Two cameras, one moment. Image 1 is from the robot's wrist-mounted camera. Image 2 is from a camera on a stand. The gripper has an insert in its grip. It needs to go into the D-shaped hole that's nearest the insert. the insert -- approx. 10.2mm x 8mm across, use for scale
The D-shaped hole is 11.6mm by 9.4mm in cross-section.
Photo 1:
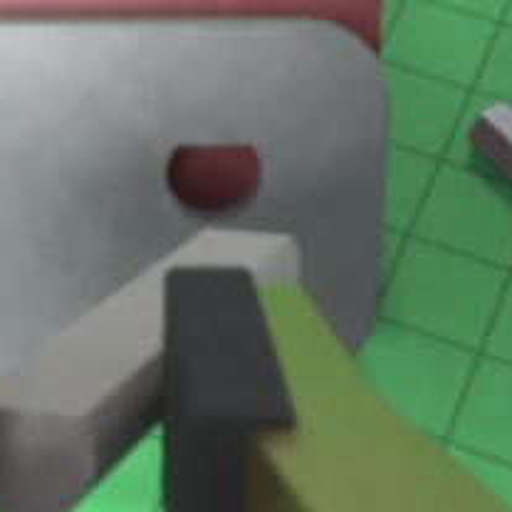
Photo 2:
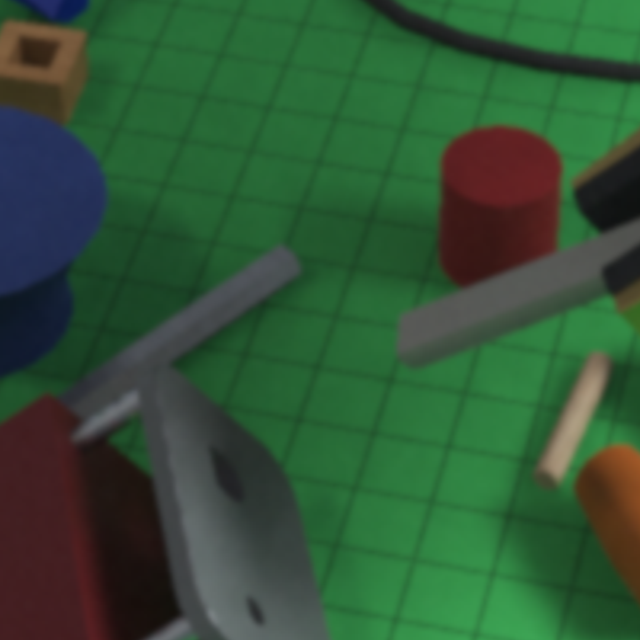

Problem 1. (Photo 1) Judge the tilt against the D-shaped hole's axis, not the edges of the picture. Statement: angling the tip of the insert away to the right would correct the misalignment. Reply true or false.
false
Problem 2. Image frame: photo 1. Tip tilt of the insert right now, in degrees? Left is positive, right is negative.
-17°
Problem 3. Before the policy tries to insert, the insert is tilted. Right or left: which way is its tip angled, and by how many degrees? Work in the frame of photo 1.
Right, 17 degrees
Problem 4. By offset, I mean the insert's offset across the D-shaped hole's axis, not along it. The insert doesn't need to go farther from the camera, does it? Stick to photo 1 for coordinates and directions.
Yes, it does.
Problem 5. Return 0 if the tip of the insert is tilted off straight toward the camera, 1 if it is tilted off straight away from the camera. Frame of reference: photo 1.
1
